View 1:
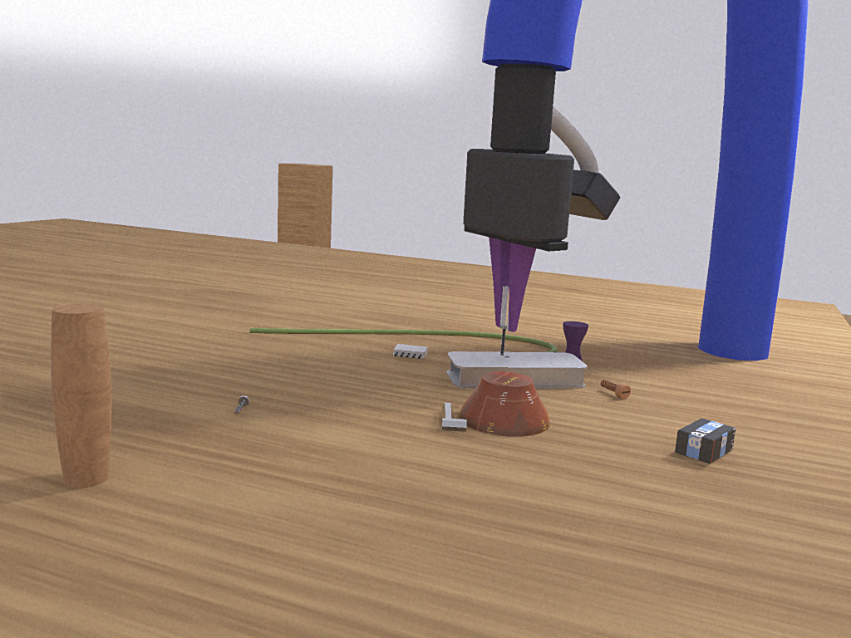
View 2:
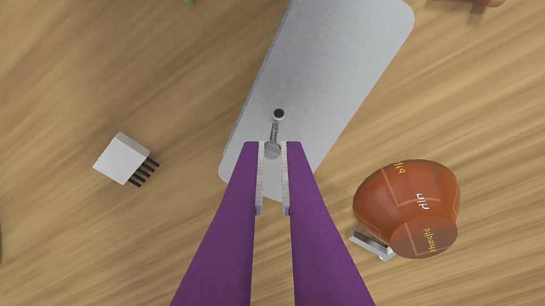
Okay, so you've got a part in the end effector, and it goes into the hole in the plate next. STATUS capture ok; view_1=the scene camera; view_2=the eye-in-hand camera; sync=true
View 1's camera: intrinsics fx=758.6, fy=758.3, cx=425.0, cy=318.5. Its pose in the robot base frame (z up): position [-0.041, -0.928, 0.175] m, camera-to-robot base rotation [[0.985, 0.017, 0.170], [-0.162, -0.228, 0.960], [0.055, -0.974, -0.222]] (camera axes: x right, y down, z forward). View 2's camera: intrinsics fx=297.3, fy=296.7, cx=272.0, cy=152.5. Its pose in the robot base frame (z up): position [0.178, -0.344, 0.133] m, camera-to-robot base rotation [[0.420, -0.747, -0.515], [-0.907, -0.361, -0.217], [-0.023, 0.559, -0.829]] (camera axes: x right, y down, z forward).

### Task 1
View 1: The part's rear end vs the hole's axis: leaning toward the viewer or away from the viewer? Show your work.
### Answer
If it were straight, the part would be seen about 75° from end-on
It's seen about 80° from end-on
Its rear end leans 80 - 75 = 5° away from the viewer, so its tip points toward the viewer
Answer: away

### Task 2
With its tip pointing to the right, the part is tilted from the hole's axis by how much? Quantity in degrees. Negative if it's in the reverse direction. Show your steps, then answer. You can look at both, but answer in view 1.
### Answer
Tip at x=501, y=355
20 mm back along its center line: x=504, y=330
If it were straight, that would be at x=503, y=330
The difference has a component of 0.3 px to the right
At about 1.28 px/mm, that's 0.3 / 1.28 = 0.2 mm
Its rear end leans asin(0.2 / 20) = 1° that way, so its tip points to the left
Answer: -1

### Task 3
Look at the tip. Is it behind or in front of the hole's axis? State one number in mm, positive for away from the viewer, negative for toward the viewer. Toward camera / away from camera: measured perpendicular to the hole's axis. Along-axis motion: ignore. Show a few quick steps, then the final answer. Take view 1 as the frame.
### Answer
View 1: tip at x=501, y=355, hole at x=507, y=356
View 2: tip at x=275, y=124, hole at x=278, y=114
Let g be the gap along the axis, d the offset away from view 1's camera, and s the offset to the right in view 1
s ≈ -4.2 mm
In view 1 it looks 0.8 mm out along the axis: 0.96 g + 0.26 d = 0.8
In view 2 it looks -1.4 mm across the axis (right is positive): -0.75 d + 0.66 s = -1.4
Solving: g = 1.3 mm, d = -1.8 mm
Answer: -1.8
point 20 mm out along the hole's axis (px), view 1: x=509, y=332
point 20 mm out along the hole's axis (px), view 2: x=278, y=138
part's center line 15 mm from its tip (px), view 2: x=272, y=140
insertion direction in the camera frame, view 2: [0.02, -0.56, 0.83]
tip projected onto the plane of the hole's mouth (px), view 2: x=275, y=123
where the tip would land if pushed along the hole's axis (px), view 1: x=501, y=356
